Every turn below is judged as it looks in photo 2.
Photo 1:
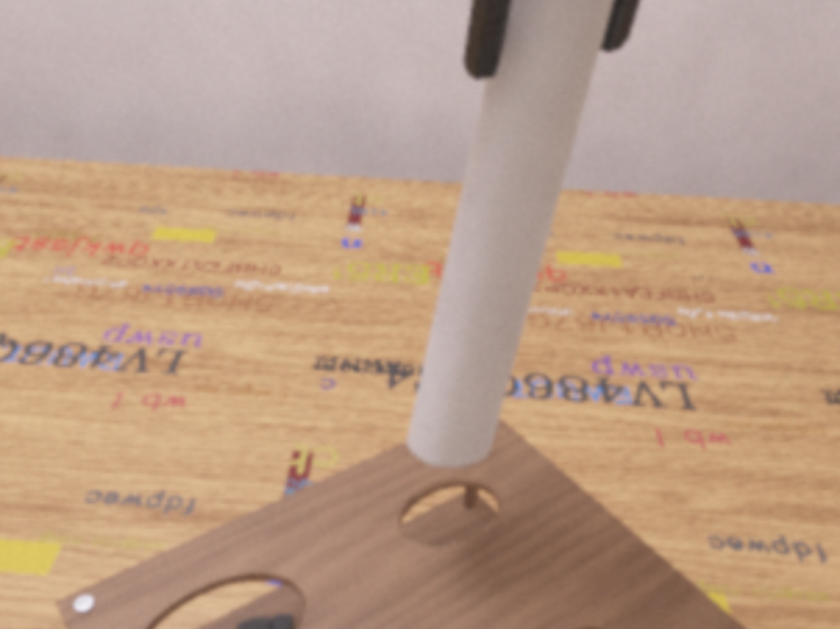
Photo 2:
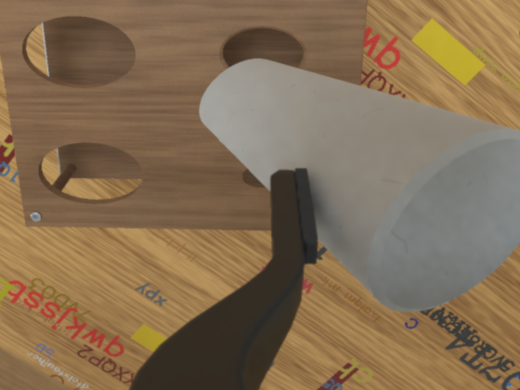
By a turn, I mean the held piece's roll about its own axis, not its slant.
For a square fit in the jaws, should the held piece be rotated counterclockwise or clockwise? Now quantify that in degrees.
33° clockwise
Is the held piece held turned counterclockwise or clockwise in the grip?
Counterclockwise
